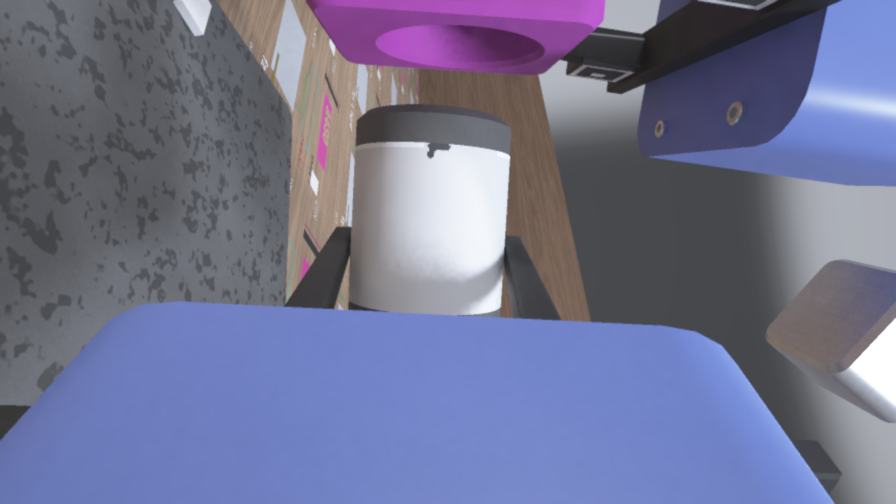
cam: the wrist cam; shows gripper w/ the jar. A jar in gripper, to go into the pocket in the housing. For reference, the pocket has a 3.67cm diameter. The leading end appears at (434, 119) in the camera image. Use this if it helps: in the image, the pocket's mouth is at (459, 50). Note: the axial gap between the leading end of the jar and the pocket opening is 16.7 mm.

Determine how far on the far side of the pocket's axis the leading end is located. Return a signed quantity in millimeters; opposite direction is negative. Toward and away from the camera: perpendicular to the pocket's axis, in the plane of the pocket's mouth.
-4.1
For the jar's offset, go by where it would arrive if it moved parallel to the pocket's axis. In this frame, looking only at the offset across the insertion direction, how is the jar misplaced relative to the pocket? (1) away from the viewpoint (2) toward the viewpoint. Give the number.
2
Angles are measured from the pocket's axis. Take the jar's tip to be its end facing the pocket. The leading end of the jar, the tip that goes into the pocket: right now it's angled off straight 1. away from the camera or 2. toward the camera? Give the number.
1
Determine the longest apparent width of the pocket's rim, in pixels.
157 px
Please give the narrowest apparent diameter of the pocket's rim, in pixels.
40 px
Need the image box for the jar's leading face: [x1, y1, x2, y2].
[366, 104, 502, 131]
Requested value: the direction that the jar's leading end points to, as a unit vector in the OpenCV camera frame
[0.06, -1.00, -0.06]
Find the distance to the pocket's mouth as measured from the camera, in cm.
13.0 cm
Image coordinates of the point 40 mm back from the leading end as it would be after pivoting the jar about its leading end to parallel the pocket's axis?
(425, 288)
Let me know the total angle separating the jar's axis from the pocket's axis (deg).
4°
